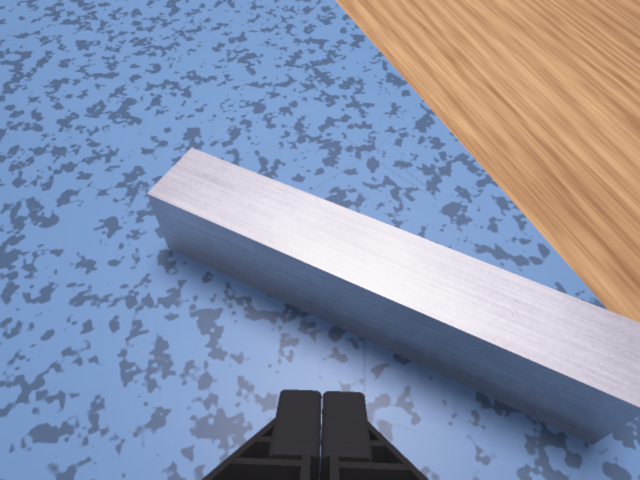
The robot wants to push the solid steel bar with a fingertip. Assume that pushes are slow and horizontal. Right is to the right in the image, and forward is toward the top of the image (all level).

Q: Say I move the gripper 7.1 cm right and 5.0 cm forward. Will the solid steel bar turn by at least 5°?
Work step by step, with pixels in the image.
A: The push goes from [321, 421] to [552, 256].
In the image, it goes mostly right.
The center of mass is at [373, 282].
The push's line passes below the center of mass.
Pushing right, below the center of mass, turns it counterclockwise.
Answer: Yes
